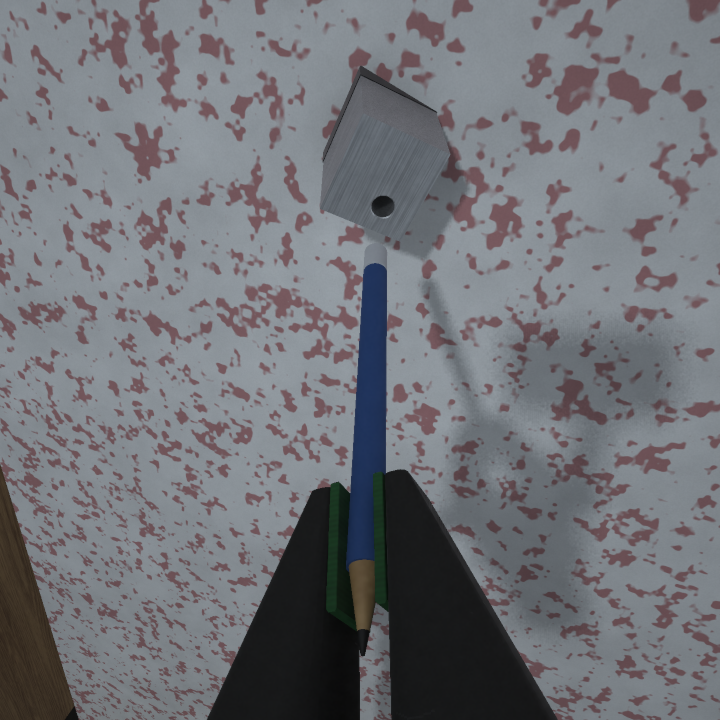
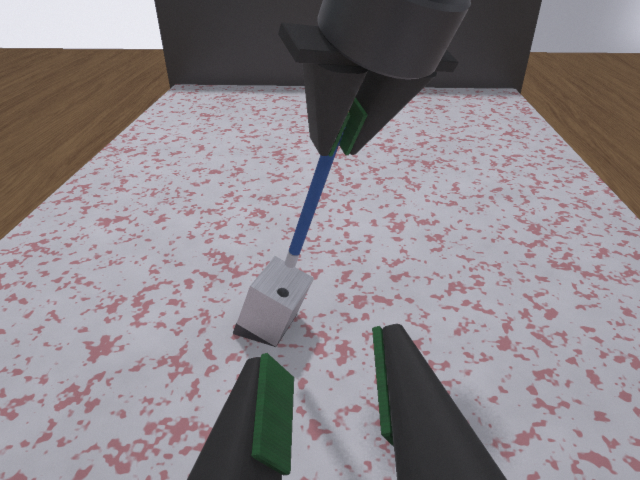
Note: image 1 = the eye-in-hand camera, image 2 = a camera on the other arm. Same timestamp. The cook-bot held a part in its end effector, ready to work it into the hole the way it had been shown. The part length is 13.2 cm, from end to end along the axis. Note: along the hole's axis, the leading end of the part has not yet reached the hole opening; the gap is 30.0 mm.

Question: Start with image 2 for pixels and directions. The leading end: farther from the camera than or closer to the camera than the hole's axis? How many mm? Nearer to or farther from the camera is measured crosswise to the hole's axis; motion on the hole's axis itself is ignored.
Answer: 2.5 mm closer

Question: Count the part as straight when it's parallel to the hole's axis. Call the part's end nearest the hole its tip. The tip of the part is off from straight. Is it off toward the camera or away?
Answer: away

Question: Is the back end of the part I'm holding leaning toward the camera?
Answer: Yes.

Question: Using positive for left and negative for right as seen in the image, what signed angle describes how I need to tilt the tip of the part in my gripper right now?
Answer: 3°

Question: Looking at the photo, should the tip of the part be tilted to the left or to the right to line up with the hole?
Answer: To the left.
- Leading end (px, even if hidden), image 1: (375, 251)
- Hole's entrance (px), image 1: (383, 207)
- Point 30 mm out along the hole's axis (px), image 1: (387, 247)
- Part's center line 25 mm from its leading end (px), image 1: (374, 294)
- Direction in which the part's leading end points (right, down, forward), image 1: [0.04, -0.68, 0.73]
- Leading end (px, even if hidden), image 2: (289, 264)
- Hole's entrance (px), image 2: (283, 292)
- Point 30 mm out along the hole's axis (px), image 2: (295, 264)
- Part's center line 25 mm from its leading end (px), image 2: (298, 238)
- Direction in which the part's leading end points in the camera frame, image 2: [-0.27, 0.70, 0.67]
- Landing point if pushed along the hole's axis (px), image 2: (278, 292)
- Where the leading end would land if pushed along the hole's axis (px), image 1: (373, 210)
